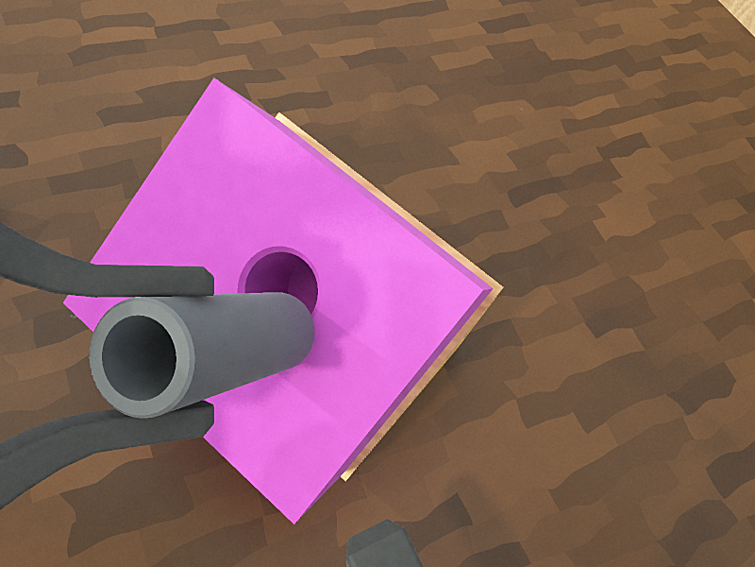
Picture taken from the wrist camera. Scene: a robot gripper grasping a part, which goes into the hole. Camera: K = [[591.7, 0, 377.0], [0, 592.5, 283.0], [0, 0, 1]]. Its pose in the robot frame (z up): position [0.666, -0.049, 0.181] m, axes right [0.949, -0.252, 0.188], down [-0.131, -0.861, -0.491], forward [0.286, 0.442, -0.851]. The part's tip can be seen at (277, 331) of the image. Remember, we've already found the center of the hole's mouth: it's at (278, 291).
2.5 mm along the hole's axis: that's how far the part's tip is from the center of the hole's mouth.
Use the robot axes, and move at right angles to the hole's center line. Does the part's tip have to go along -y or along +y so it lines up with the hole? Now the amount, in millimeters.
+y, 8.2 mm
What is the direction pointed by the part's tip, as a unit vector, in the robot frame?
[0.51, 0.37, -0.78]
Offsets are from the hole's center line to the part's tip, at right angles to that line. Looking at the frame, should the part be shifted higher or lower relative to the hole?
Higher
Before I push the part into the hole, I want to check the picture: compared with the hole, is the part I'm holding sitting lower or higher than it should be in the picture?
lower
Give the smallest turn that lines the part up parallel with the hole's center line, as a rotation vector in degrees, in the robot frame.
[0, 0, 0]
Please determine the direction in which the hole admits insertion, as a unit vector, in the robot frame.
[0.51, 0.37, -0.78]
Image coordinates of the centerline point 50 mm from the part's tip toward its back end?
(140, 357)
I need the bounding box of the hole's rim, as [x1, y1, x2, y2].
[242, 251, 316, 331]
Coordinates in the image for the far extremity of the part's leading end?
(242, 334)
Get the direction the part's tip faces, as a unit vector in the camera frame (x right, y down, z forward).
[0.24, 0.00, 0.97]
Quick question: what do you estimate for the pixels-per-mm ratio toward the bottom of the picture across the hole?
4.3
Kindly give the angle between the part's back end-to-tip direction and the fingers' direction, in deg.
40°
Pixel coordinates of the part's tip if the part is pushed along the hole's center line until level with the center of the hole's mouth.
(282, 330)
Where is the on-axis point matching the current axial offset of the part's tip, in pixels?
(274, 291)
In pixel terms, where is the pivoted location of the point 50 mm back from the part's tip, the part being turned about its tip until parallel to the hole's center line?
(140, 357)
